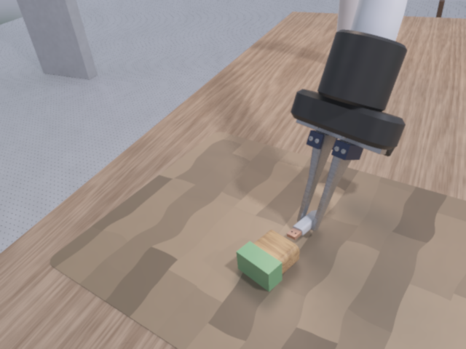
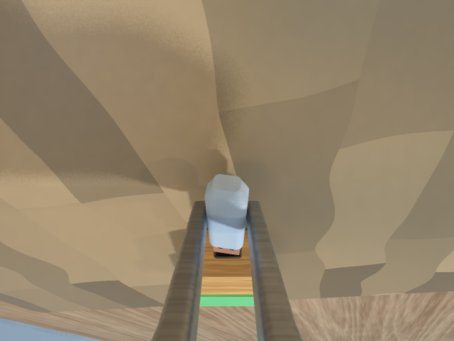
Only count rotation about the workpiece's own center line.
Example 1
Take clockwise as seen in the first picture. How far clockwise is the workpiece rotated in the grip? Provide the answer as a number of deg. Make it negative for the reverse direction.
-9
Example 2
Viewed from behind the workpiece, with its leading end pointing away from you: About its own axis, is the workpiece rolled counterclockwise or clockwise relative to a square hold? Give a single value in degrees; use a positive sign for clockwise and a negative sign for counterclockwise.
9
